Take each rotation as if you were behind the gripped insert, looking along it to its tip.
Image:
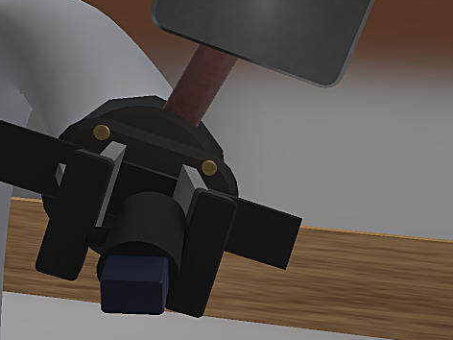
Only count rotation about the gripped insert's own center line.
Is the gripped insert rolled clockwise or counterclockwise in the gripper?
clockwise
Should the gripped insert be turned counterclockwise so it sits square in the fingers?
yes
